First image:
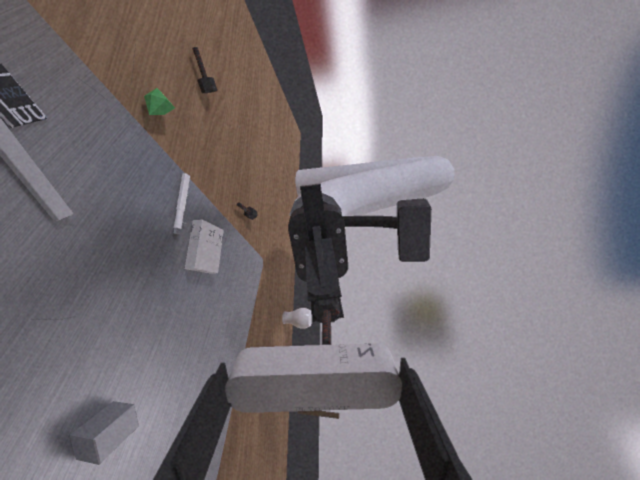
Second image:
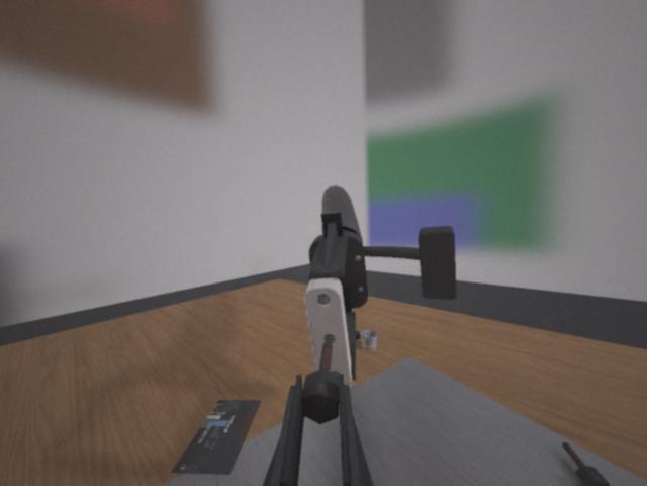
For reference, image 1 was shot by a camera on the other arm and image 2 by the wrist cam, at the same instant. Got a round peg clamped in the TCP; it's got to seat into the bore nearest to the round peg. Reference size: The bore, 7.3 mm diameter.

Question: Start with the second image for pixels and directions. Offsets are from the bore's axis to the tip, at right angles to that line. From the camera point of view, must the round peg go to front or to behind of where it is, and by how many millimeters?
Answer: To behind, 3.7 mm

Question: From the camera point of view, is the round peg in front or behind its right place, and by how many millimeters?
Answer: In front, 3.7 mm

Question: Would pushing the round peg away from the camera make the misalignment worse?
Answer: No

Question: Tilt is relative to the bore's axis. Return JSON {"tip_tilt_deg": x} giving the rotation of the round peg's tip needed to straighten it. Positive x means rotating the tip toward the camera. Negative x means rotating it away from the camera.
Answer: {"tip_tilt_deg": 2}

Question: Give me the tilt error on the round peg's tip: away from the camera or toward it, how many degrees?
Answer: Away from the camera, 2°
